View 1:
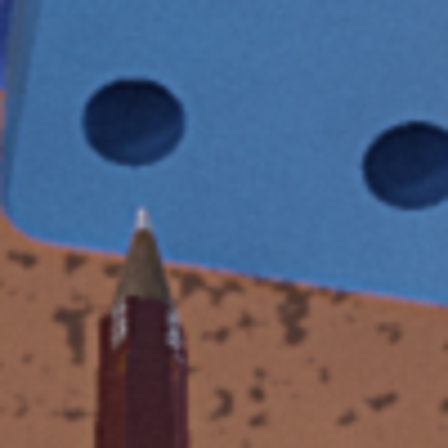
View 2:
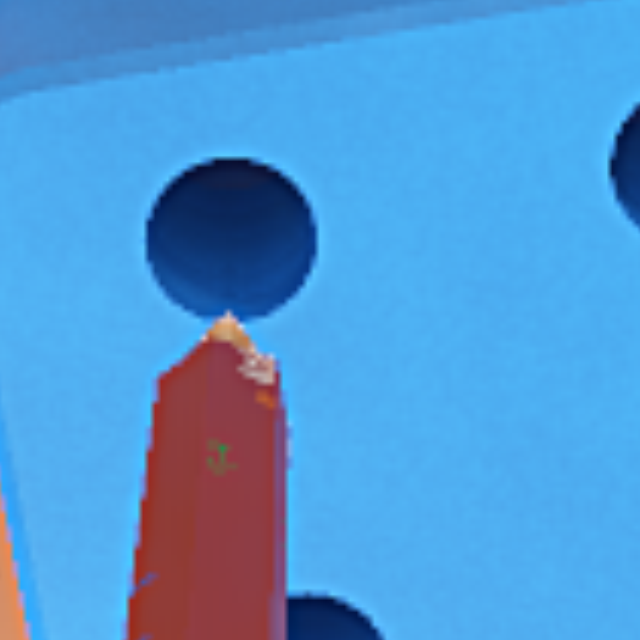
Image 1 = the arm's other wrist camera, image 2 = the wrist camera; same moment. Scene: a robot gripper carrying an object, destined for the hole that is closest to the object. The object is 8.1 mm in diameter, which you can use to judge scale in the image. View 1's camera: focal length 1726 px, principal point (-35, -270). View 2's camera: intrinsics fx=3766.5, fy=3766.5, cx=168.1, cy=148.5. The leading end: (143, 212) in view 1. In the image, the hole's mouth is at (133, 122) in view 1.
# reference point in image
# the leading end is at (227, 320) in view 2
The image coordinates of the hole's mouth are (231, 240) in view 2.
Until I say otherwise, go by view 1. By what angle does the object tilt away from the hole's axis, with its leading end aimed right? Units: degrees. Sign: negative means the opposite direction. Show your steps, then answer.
Leading end at (143, 212)
30 mm back along its center line: (142, 429)
If it were straight, that would be at (156, 427)
The difference has a component of 14.2 px left
At about 11.84 px/mm, that's 14.2 / 11.84 = 1.2 mm
Its back end leans asin(1.2 / 30) = 2° that way, so its leading end points right
Final answer: +2
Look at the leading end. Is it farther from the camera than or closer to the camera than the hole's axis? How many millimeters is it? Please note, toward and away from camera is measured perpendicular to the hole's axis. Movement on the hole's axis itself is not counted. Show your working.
View 1: leading end at (143, 212), hole at (133, 122)
View 2: leading end at (227, 320), hole at (231, 240)
Let g be the gap along the axis, d the offset away from view 1's camera, and s the offset to the right in view 1
s ≈ 0.5 mm
In view 1 it looks 8.8 mm out along the axis: 0.55 g + 0.84 d = 8.8
In view 2 it looks -0.3 mm across the axis (right is positive): -0.93 d + 0.37 s = -0.3
Solving: g = 15.2 mm, d = 0.5 mm
Final answer: 0.5 mm farther
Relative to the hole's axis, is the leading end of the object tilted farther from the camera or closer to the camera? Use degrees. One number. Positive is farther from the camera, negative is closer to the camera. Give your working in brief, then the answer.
If it were straight, the object would be seen about 36° from end-on
It's seen about 36° from end-on
Its back end leans 36 - 36 = 0°
Final answer: 0
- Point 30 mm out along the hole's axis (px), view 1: (143, 303)
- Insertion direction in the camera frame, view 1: [0.06, -0.35, 0.94]
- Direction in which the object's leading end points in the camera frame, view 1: [0.10, -0.36, 0.93]
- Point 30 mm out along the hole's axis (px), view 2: (233, 385)
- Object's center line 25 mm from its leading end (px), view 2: (220, 441)
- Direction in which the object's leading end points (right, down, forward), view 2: [0.03, -0.22, 0.97]
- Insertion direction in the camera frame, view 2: [0.01, -0.26, 0.97]
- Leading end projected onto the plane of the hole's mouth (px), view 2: (227, 250)
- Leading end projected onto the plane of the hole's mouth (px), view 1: (138, 126)
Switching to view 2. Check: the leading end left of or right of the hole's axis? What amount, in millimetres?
0.3 mm left
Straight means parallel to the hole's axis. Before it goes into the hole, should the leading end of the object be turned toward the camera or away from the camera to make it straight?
toward
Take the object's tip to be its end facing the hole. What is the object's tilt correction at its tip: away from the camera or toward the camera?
The tip needs 2° toward the camera.
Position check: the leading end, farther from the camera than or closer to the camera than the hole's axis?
Farther
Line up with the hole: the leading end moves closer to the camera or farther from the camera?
Closer
